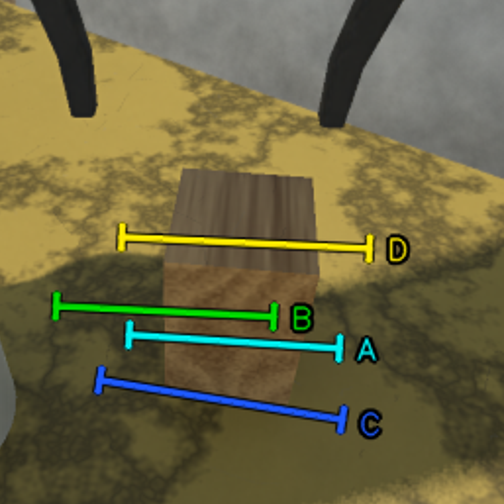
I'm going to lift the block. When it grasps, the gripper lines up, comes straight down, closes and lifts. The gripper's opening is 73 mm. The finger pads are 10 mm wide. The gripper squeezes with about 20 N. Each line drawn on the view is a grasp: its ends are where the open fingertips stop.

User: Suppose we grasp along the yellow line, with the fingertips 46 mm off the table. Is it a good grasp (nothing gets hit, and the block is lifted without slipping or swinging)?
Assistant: Yes.
